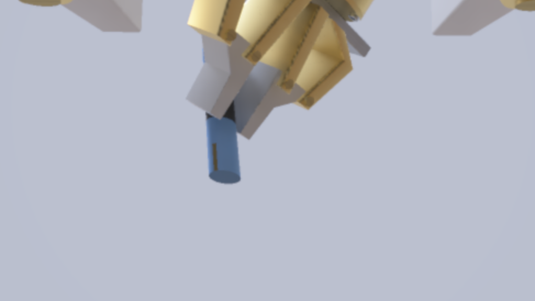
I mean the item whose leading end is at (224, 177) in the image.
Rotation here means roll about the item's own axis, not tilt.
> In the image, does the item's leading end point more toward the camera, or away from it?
toward
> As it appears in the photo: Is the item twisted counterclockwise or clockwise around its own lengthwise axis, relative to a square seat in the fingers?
counterclockwise
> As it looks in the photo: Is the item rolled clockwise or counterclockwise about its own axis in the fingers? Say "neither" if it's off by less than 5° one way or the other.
counterclockwise
